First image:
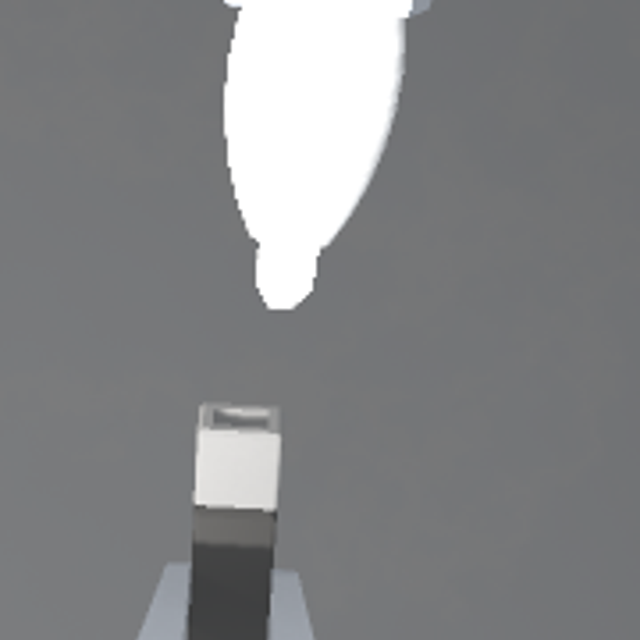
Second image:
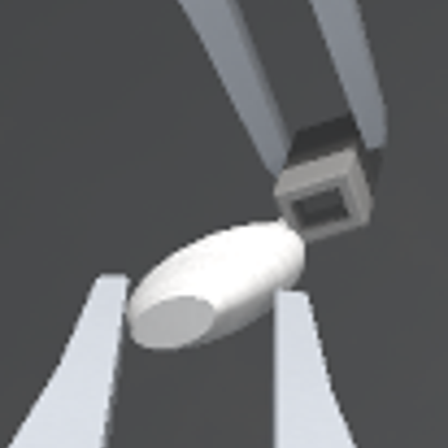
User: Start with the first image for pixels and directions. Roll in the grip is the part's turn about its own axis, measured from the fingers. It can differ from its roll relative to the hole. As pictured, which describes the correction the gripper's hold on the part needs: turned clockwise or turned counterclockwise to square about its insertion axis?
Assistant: It needs to be turned clockwise.
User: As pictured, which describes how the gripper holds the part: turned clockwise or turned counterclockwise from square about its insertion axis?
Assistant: It's held turned counterclockwise from square.
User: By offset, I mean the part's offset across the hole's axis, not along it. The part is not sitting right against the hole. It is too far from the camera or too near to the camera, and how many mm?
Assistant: Too near to the camera, by 1.9 mm.
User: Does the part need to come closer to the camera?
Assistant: No.
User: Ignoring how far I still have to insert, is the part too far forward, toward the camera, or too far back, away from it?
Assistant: It's too far forward.
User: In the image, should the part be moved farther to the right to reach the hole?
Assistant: No
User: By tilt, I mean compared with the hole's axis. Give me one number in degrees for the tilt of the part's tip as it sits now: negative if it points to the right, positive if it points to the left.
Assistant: +4°
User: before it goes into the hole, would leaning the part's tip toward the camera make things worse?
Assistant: no
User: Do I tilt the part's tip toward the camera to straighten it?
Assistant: Yes.
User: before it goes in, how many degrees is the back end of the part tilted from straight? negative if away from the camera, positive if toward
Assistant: +8°
